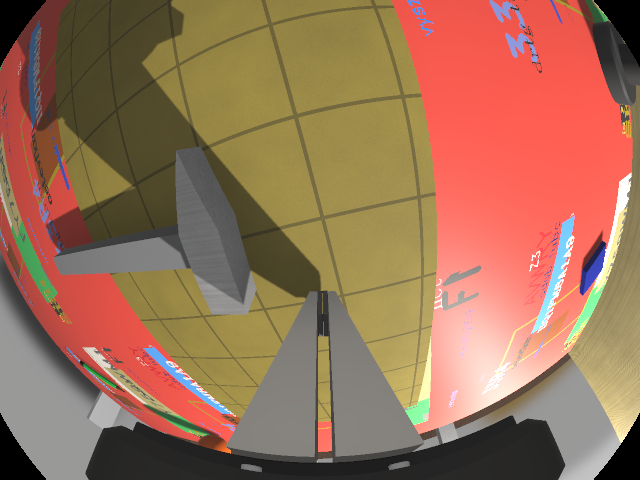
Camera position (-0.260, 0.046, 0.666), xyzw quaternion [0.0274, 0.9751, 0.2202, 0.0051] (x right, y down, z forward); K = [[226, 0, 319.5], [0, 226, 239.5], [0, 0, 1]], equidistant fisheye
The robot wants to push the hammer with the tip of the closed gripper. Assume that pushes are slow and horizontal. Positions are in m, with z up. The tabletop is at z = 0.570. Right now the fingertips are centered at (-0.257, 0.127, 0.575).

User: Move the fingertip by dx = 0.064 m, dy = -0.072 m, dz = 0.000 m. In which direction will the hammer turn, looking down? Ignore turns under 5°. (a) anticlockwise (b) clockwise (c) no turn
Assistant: a

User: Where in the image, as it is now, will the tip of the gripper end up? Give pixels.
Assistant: (176, 177)
